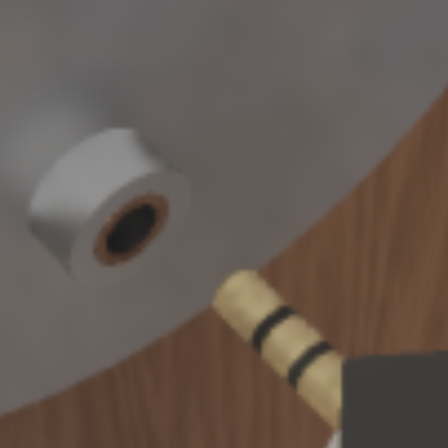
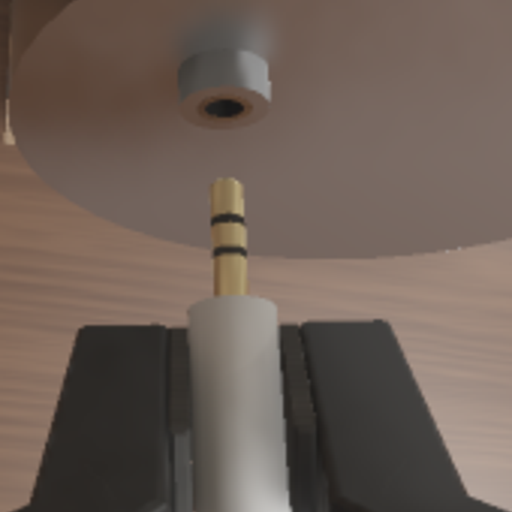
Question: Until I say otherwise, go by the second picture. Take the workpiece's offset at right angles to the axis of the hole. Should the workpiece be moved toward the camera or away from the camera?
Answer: toward the camera
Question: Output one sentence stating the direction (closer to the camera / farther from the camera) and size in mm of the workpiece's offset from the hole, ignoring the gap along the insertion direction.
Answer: The workpiece is 2 mm farther from the camera.
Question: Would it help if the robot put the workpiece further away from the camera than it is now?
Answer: No
